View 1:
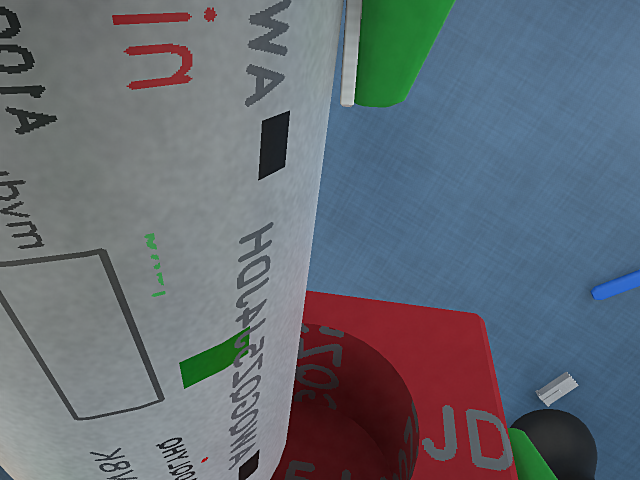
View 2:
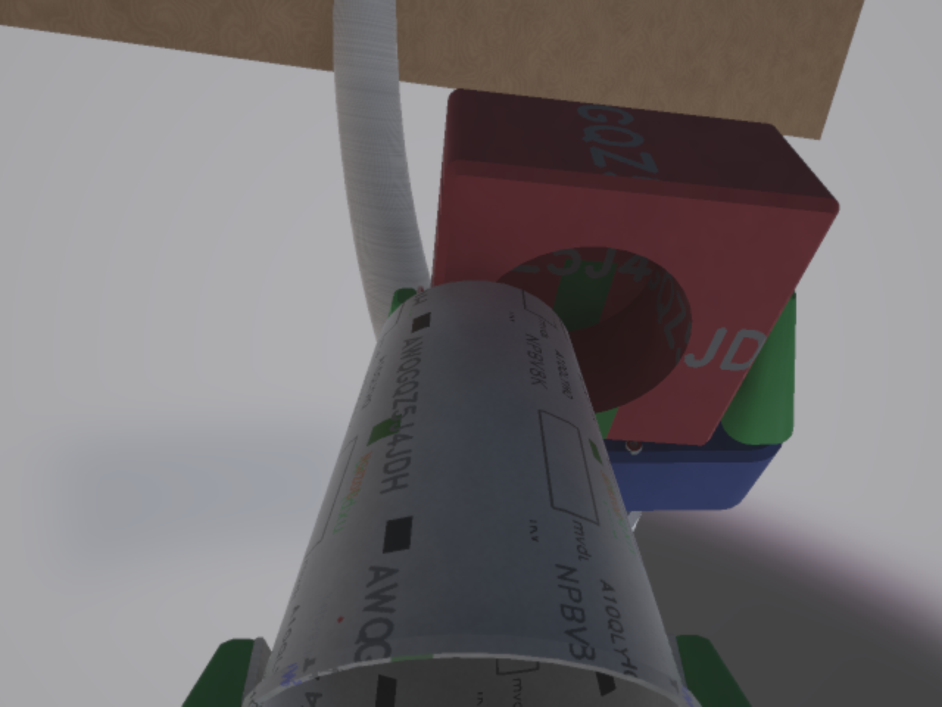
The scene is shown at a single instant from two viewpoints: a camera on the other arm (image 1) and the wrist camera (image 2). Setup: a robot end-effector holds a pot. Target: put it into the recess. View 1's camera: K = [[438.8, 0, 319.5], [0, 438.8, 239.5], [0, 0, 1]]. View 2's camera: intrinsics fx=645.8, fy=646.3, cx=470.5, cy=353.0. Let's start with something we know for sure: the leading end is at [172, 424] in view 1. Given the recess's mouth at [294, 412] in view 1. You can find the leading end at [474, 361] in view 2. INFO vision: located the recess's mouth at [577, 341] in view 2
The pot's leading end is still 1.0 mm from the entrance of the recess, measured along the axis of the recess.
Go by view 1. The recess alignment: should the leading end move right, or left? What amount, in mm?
Right, 24.0 mm
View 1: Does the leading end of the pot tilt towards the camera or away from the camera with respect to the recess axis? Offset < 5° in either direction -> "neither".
neither
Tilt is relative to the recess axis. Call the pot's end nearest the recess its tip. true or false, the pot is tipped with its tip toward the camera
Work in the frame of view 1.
true
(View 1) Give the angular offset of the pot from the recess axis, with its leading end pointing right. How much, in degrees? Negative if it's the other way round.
0
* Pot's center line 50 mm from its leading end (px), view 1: [115, 198]
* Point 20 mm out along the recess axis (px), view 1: [295, 346]
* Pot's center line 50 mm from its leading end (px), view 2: [472, 552]
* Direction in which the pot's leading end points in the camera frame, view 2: [0.01, -0.65, 0.76]
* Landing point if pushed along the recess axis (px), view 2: [473, 358]
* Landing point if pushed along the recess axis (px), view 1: [173, 427]
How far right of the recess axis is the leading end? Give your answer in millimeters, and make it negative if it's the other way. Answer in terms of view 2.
-24.0
